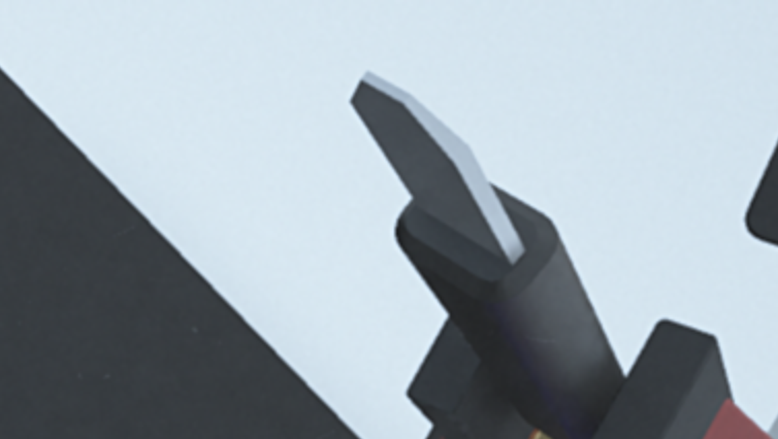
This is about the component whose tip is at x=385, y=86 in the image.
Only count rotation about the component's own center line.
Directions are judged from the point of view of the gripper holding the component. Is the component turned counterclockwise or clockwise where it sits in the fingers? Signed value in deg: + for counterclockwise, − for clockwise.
+12
